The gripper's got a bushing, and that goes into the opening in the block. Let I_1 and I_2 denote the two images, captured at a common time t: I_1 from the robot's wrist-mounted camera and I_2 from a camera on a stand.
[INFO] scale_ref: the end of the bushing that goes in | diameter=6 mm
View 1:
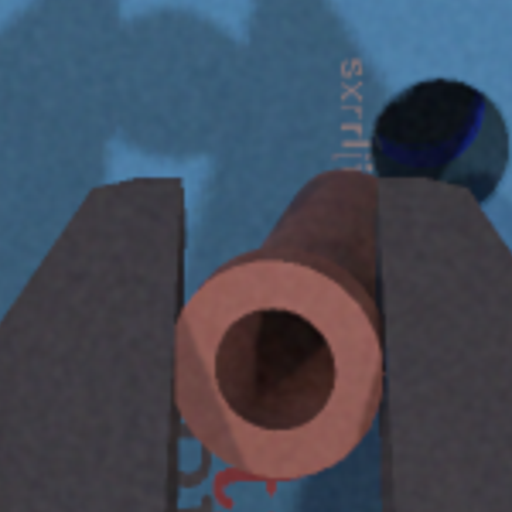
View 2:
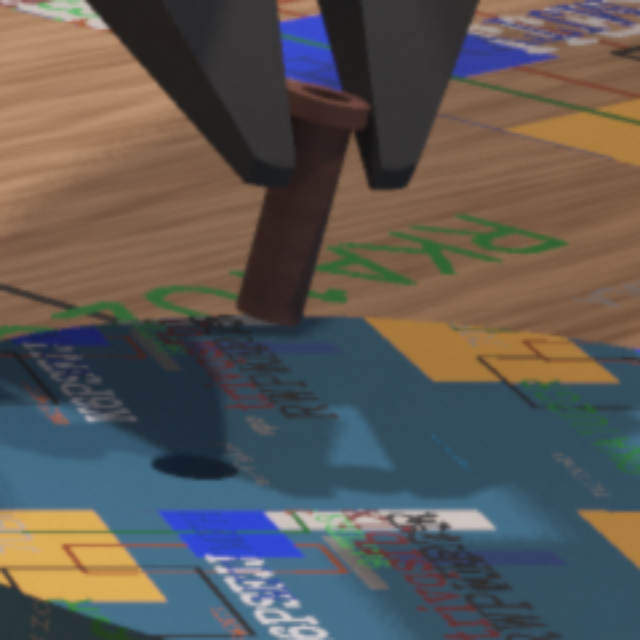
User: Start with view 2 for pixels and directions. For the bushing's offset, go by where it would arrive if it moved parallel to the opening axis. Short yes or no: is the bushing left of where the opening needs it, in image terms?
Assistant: No
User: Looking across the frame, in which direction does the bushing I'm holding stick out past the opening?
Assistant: To the right.
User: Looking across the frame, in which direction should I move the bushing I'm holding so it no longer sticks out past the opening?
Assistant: To the left.
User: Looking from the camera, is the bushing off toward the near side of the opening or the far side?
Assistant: Far side
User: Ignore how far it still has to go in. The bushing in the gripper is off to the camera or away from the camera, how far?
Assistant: Away from the camera, 2.8 mm.
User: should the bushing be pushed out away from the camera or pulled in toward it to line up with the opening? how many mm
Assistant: pulled in toward the camera, 2.8 mm
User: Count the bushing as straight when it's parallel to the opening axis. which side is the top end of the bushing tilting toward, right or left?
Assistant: right
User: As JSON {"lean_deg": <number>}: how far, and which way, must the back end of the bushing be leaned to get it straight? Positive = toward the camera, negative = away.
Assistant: {"lean_deg": 3}
